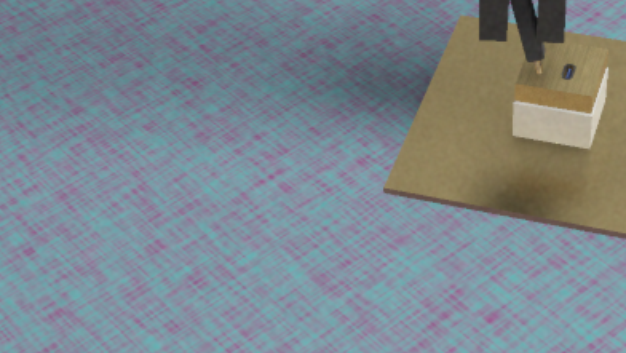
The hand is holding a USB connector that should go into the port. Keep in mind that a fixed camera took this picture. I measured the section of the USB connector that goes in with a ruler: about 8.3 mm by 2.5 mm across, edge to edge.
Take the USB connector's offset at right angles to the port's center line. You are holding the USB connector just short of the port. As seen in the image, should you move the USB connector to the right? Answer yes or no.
Yes
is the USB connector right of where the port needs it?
no
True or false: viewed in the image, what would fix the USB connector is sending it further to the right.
True
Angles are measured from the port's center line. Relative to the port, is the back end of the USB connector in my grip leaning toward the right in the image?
No
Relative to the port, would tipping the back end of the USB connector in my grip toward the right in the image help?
Yes
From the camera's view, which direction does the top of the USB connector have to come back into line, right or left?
Right
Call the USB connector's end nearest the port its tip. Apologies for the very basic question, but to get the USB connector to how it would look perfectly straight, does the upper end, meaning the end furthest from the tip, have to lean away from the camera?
No
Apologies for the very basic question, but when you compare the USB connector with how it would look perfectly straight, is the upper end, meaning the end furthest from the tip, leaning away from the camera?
Yes
